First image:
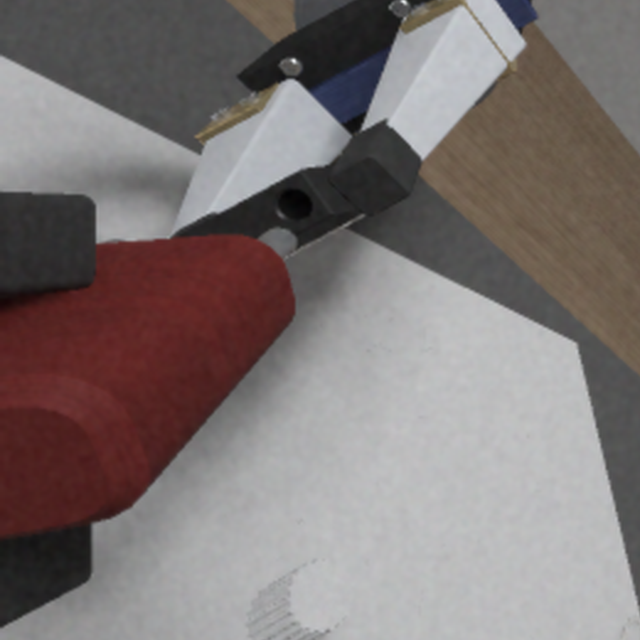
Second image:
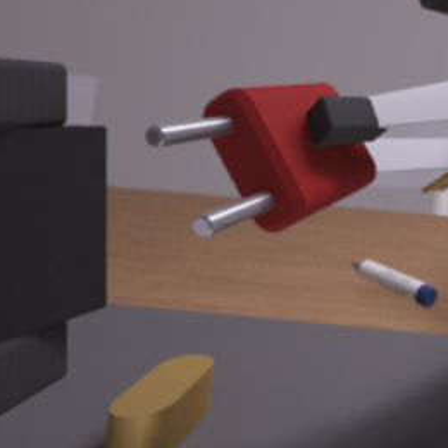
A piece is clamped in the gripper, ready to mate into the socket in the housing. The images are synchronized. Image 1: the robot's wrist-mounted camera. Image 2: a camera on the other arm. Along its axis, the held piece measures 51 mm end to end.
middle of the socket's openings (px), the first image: (242, 232)
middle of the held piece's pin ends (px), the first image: (203, 246)
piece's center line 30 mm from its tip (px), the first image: (51, 349)
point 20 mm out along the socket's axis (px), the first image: (133, 260)
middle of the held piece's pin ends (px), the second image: (176, 182)
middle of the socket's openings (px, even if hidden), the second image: (94, 213)
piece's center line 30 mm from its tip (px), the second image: (289, 151)
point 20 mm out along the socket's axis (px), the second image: (223, 190)
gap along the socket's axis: 1.23 cm
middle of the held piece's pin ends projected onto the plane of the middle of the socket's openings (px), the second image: (90, 194)
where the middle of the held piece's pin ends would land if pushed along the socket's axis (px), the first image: (262, 230)
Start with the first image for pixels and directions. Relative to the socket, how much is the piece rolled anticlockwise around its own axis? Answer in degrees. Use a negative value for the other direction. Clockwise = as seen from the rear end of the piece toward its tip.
-28
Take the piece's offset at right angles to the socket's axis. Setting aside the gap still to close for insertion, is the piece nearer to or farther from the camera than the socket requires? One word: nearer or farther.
nearer
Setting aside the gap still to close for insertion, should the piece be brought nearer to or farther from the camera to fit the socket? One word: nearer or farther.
farther
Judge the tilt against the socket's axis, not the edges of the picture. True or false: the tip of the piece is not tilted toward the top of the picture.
False
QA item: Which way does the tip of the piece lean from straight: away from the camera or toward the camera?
The tip leans 8° away from the camera.
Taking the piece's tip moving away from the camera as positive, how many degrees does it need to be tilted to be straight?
-8°
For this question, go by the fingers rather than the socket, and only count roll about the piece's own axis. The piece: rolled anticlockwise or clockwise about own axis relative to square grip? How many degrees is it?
anticlockwise, 5°
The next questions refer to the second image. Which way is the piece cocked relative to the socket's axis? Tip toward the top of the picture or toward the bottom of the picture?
down
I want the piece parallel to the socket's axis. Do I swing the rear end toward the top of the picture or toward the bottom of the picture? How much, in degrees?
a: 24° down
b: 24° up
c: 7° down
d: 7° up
c
